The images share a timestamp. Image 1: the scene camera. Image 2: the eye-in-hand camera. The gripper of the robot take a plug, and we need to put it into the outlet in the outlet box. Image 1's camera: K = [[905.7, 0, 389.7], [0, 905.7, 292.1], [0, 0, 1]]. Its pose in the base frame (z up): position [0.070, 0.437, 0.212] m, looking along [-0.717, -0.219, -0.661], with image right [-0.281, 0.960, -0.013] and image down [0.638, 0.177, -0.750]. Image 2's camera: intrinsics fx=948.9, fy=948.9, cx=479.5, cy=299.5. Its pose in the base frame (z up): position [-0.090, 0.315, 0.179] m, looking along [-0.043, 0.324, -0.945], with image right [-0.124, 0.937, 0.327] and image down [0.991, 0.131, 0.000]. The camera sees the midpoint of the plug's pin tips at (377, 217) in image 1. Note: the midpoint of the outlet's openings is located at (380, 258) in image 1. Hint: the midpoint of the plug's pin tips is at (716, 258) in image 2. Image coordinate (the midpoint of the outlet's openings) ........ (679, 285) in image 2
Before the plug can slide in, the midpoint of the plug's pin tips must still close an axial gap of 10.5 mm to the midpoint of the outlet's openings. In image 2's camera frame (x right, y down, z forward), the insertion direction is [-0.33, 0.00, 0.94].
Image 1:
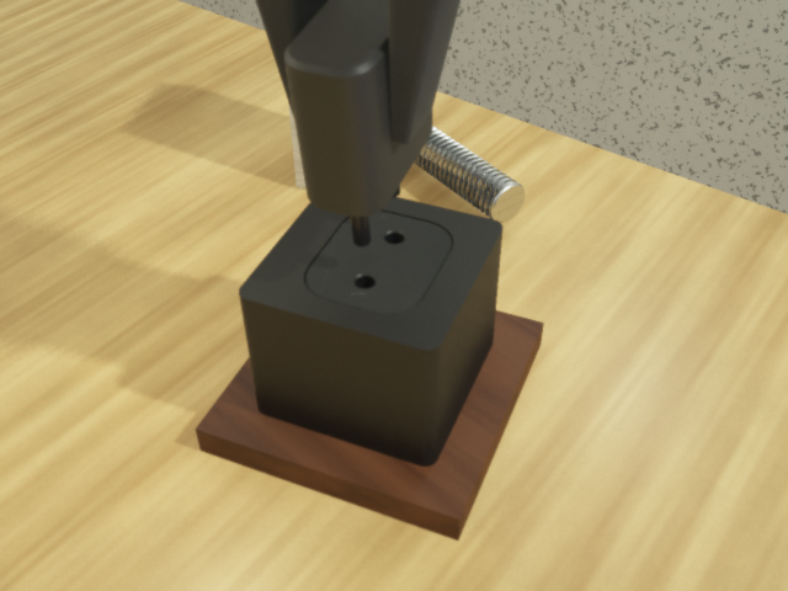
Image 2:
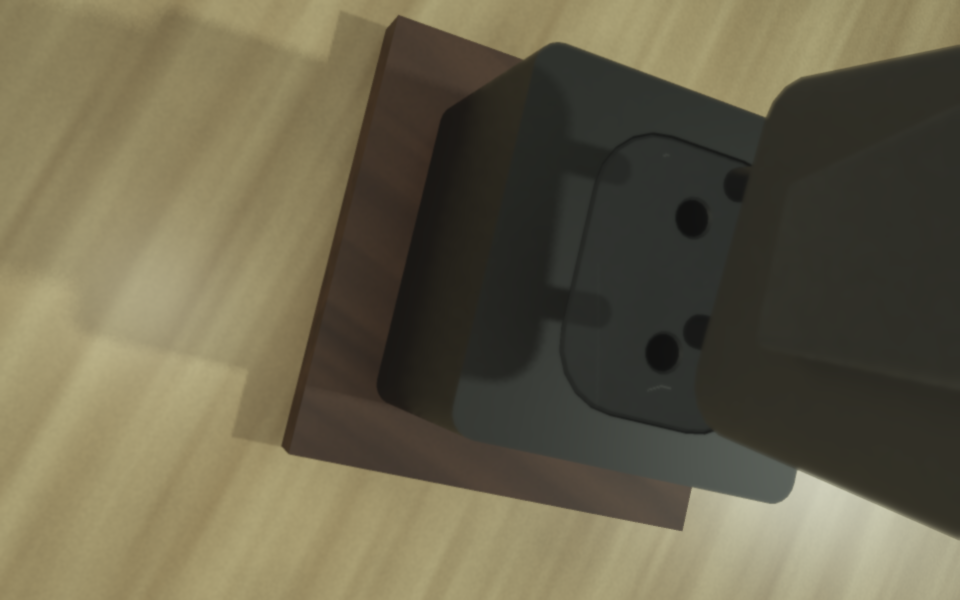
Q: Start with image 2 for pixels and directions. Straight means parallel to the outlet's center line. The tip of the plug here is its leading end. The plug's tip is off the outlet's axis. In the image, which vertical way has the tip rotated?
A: Up

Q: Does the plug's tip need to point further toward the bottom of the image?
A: Yes

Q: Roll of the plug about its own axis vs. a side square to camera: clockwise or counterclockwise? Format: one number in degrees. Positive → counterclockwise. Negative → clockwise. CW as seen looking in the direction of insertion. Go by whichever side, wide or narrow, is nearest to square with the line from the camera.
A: -10

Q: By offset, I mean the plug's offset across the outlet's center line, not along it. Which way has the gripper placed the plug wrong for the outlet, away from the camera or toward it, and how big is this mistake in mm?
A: Toward the camera, 1 mm.

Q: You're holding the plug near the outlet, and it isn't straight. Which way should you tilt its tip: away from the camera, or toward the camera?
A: toward

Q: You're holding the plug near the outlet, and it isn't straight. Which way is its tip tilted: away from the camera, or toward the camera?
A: away
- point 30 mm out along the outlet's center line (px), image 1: (377, 158)
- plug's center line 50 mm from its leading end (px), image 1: (360, 39)
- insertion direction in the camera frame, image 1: [0.01, 0.75, 0.66]
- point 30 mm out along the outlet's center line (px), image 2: (826, 280)
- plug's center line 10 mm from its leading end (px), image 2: (762, 262)
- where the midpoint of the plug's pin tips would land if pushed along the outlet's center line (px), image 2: (672, 261)
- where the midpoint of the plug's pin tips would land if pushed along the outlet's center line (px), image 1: (378, 250)

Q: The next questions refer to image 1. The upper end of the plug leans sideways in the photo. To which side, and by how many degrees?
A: Left, 3°

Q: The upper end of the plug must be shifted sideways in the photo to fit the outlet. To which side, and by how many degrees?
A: Right, 3°
